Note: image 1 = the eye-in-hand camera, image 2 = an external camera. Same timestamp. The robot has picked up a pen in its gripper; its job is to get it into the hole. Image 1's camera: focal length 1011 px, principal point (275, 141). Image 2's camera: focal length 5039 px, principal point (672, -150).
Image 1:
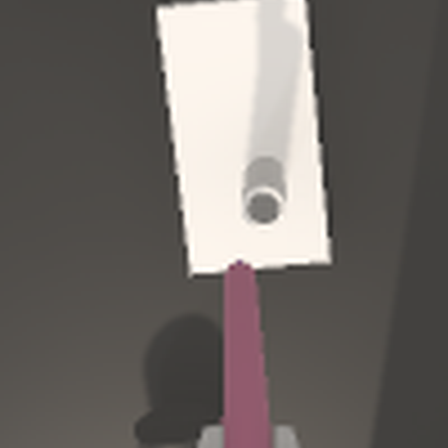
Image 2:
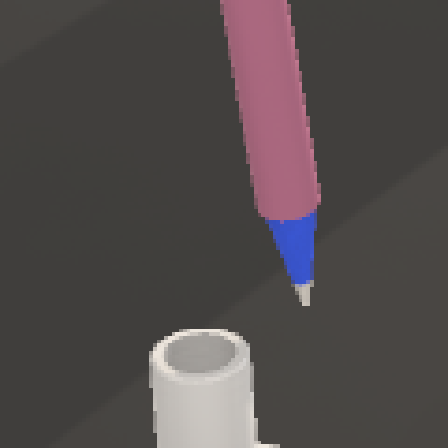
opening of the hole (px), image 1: (263, 208)
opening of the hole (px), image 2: (199, 353)

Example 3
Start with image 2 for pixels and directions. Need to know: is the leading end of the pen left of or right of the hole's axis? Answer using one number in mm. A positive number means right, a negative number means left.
12.9

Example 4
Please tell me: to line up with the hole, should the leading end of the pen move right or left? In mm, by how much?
left, 12.9 mm
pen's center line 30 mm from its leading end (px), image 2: (270, 96)
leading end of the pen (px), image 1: (239, 260)
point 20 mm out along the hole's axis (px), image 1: (262, 233)
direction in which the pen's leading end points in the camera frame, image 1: [-0.05, -0.14, 0.99]
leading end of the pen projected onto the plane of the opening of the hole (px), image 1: (239, 260)
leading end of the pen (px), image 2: (306, 304)
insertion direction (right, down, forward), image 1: [0.00, -0.23, 0.97]

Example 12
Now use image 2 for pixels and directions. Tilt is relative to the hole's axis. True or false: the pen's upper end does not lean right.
true

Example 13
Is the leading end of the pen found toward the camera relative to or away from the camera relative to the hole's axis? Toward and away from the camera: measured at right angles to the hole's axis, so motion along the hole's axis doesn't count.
away

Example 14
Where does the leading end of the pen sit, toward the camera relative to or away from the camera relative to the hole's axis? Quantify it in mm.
away, 8.5 mm
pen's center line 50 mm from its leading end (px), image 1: (242, 321)
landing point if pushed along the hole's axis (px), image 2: (306, 306)

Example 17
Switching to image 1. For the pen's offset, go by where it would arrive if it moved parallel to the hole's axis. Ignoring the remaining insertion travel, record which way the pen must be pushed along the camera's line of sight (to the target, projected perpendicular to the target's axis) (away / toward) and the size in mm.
Toward, 14.5 mm

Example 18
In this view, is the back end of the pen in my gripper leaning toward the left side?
No

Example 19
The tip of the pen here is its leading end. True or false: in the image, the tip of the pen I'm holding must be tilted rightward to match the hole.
True

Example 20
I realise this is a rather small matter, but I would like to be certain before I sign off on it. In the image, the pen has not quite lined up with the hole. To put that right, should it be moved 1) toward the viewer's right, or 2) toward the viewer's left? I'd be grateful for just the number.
1

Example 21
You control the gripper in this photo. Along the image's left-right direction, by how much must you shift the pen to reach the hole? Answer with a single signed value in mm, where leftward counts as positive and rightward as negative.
-5.3 mm
